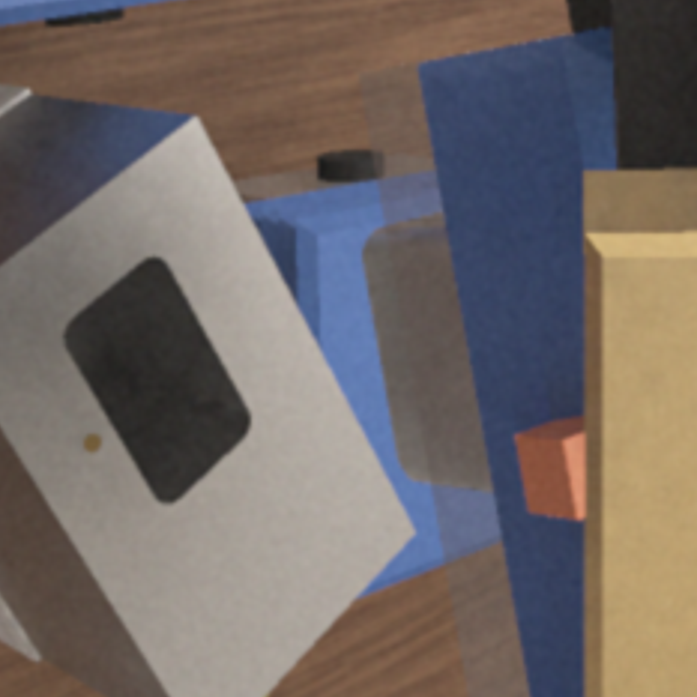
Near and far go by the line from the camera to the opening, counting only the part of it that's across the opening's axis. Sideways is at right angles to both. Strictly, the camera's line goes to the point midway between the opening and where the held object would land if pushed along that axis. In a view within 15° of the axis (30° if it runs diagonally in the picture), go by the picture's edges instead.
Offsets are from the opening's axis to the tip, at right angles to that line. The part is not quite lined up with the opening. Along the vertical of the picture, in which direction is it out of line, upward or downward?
Upward

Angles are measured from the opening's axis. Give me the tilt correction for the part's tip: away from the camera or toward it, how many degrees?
Toward the camera, 8°

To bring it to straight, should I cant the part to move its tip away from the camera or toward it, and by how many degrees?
Tip toward the camera, 8°

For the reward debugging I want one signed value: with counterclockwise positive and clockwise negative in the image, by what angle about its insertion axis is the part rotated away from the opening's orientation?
-25°

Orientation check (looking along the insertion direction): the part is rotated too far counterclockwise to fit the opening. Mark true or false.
False

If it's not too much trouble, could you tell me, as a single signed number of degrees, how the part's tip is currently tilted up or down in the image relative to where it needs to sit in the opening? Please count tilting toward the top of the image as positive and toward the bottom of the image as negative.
-6°

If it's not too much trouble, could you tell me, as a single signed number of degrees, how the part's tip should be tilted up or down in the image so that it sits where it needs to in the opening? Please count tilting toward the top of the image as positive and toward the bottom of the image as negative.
+6°

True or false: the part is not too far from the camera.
False
